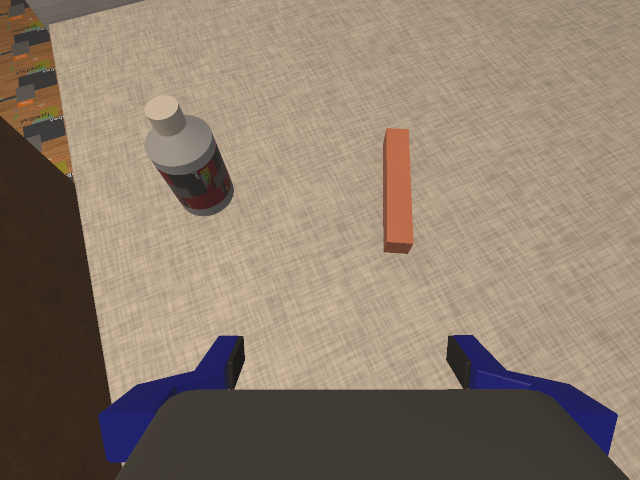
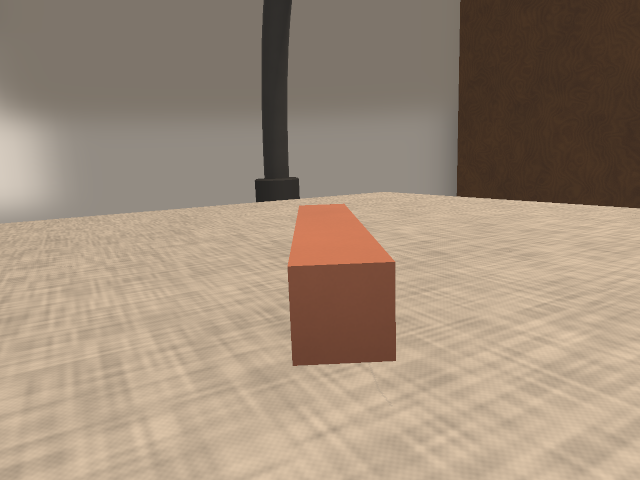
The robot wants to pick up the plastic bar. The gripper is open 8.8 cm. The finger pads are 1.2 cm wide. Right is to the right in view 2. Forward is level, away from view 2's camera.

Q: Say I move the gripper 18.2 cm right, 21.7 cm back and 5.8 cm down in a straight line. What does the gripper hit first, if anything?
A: Nothing
